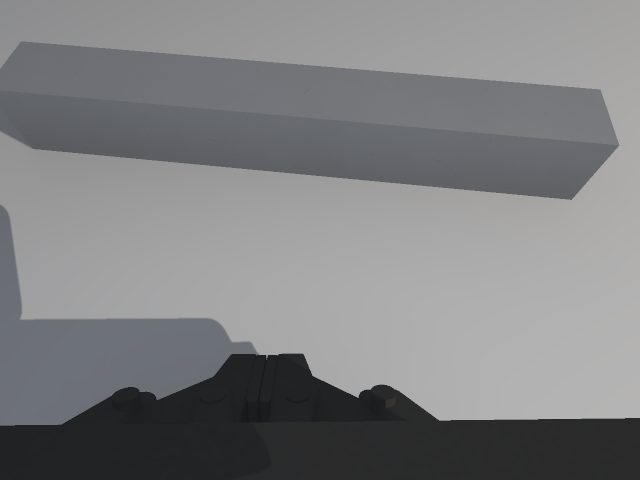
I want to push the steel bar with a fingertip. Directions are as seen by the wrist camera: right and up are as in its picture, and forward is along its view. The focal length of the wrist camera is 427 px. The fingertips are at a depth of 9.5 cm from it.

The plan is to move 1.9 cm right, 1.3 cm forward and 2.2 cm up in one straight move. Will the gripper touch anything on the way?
No

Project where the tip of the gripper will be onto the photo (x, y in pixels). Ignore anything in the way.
(347, 273)
